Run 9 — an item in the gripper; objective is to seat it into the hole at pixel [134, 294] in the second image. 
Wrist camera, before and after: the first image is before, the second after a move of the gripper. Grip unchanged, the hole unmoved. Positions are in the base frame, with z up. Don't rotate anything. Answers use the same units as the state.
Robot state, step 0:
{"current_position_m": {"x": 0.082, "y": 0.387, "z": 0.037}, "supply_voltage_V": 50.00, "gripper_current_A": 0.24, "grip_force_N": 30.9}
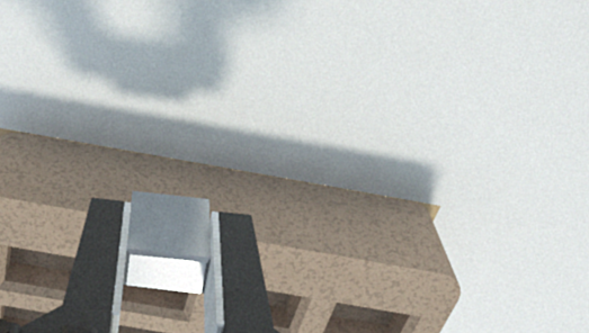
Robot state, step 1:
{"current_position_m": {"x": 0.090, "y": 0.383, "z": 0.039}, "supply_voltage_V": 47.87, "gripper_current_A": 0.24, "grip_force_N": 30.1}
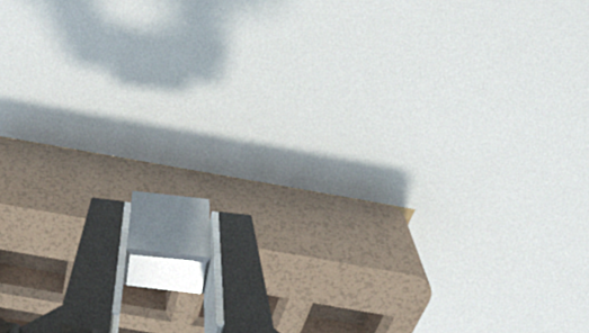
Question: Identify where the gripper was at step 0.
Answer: {"x": 0.082, "y": 0.387, "z": 0.037}

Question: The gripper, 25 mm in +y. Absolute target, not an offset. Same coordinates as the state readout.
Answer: {"x": 0.090, "y": 0.408, "z": 0.039}
